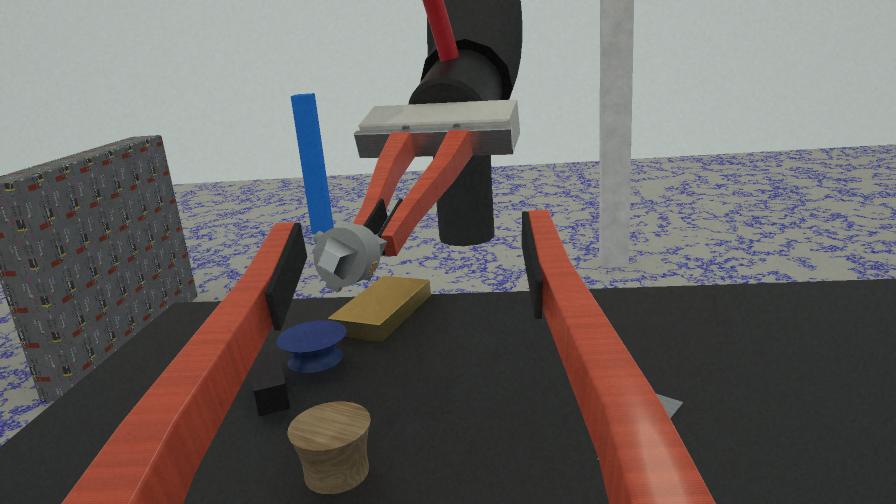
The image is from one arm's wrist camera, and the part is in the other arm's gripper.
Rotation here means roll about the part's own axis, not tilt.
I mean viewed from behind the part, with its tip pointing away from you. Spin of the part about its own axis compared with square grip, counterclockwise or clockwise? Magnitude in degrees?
counterclockwise, 27 deg
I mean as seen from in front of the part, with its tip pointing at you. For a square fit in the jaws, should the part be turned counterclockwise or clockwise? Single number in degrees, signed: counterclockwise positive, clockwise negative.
+27
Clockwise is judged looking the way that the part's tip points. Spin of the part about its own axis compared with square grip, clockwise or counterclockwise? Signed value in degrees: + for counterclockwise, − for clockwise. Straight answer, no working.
+27
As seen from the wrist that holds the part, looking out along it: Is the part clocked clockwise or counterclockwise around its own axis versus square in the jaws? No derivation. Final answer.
counterclockwise
